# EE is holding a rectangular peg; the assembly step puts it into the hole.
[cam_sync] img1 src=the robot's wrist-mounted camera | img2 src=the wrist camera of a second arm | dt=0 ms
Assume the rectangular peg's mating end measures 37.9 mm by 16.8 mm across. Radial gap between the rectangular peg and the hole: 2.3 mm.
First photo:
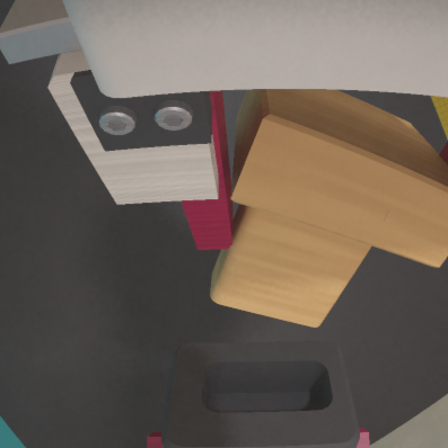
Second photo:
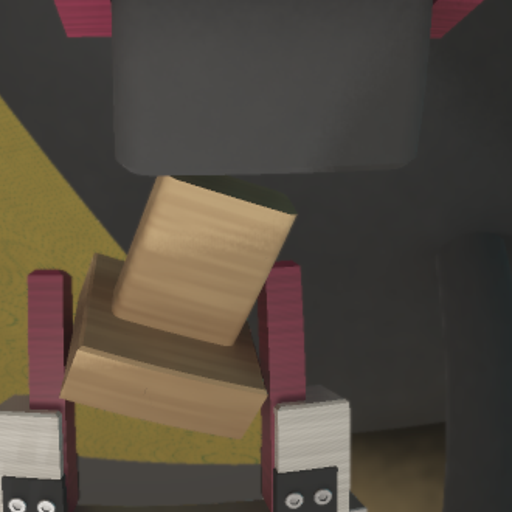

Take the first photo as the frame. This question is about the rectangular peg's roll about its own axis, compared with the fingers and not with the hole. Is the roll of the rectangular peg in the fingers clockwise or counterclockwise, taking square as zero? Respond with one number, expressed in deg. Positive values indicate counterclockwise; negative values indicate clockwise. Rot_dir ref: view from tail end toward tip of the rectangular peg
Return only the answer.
-1
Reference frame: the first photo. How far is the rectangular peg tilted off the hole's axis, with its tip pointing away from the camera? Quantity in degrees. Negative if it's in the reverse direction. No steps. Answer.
2
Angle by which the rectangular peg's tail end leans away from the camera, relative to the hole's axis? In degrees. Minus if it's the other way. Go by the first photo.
-2
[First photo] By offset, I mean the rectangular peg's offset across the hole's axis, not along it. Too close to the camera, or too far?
Too far.
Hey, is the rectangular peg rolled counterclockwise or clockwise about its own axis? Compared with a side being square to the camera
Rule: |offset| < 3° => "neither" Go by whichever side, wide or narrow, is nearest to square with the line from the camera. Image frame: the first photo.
Counterclockwise
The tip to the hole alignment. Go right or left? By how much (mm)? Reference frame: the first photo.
1 mm right
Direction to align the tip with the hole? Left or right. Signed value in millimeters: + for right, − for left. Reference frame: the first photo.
1
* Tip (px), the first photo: (266, 297)
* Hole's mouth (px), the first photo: (266, 385)
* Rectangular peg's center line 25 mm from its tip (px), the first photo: (297, 239)
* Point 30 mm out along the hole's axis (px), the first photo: (269, 319)
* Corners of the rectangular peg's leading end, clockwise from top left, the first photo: (212, 266), (315, 294), (321, 329), (209, 301)
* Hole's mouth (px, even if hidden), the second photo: (245, 132)
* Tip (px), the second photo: (230, 185)
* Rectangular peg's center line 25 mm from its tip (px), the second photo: (197, 262)
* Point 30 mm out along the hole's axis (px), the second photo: (238, 246)
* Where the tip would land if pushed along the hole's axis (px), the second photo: (233, 108)
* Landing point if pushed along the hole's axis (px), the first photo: (265, 344)
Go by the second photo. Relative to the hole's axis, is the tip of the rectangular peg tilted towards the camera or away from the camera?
Away
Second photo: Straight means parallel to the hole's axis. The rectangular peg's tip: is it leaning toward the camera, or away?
away
